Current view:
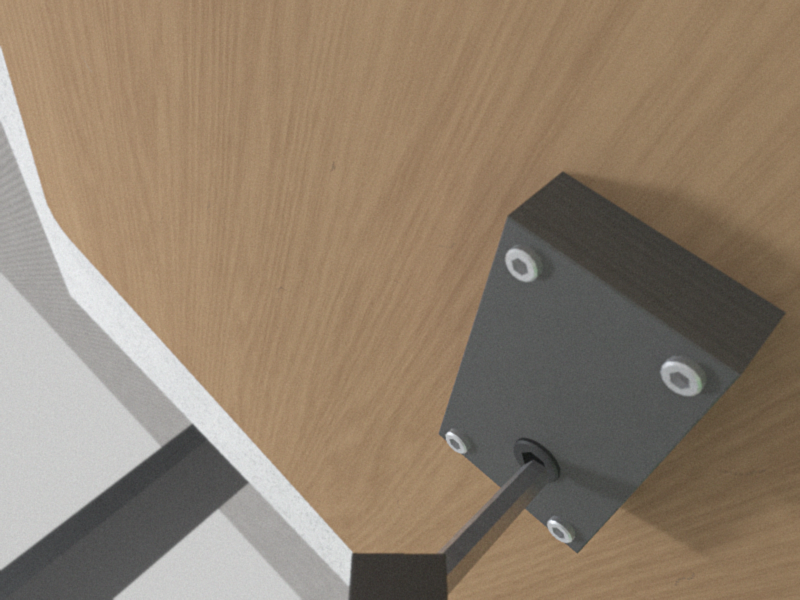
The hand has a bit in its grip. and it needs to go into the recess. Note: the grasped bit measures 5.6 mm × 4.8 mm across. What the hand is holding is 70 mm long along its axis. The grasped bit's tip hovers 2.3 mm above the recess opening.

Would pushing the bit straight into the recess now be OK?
No. Tilt the bit's tail end 23 degrees away from the viewer, pivoting on its tip. Roll it 9 degrees clockwise, as seen from its tail end. Move the bit 1.5 mm to the left and 2.1 mm away from the viewer. Then guide it straight in.
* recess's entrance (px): (533, 463)
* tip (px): (536, 472)
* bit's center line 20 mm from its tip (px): (486, 526)
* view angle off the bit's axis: 38 degrees
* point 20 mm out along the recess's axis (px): (469, 536)
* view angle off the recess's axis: 61 degrees
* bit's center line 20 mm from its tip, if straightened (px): (471, 548)
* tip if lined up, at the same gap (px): (527, 470)
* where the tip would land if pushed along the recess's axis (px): (543, 464)
